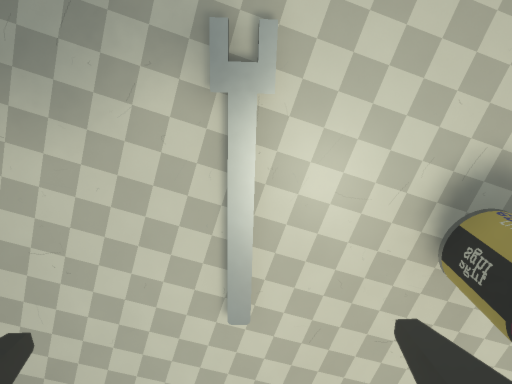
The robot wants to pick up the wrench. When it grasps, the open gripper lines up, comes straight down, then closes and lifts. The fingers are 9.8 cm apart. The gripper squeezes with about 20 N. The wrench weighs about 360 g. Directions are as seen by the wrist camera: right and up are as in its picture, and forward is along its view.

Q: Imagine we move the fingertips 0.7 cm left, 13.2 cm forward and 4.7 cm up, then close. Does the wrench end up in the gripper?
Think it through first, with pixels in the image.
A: Open fingertips: [153, 180] and [303, 176]
Their height above the table: 1.3 cm
Way in: clear.
Between the pads: nothing. They close 0.3 cm short of it.
Answer: No

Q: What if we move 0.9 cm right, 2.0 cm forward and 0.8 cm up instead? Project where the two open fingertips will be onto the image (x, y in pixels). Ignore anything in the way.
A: [99, 289] and [398, 279]

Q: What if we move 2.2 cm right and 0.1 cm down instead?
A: [115, 341] and [475, 328]

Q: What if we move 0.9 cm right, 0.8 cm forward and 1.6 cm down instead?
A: [81, 383] and [415, 370]
